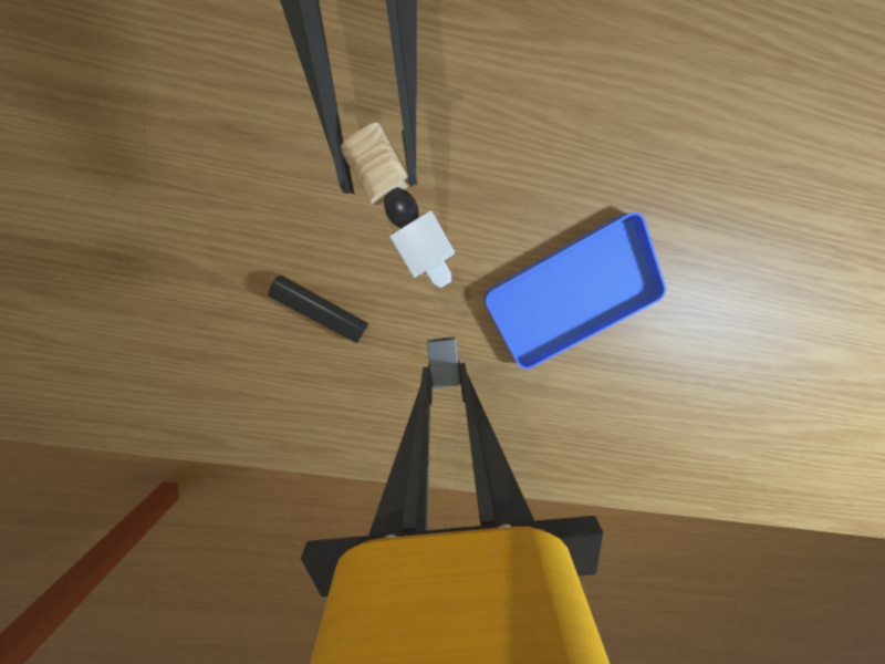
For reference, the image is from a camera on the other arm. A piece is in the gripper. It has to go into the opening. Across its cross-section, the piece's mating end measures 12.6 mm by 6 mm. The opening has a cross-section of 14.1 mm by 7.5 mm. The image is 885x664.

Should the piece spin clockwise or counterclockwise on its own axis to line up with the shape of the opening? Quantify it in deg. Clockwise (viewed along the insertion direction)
Clockwise, 1°
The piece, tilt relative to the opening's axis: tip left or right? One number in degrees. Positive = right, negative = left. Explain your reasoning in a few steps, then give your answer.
Tip at (445, 284)
50 mm back along its center line: (403, 211)
If it were straight, that would be at (435, 200)
The difference has a component of 33.6 px left
At about 1.67 px/mm, that's 33.6 / 1.67 = 20.1 mm
Its tail end leans asin(20.1 / 50) = 24° that way, so its tip points right
Answer: 24
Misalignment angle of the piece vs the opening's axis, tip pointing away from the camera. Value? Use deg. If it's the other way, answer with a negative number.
0
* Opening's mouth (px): (441, 339)
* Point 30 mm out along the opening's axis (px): (435, 293)
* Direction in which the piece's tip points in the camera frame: [0.51, 0.85, 0.15]
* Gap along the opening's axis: 34.5 mm
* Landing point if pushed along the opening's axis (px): (451, 338)
